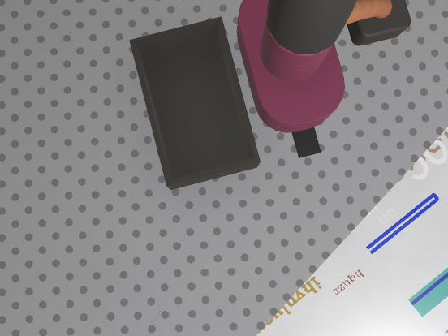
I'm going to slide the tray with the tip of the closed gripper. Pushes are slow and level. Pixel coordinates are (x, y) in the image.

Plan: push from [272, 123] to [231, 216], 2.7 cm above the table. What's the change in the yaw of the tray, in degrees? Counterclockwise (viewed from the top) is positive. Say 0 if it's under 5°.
-23
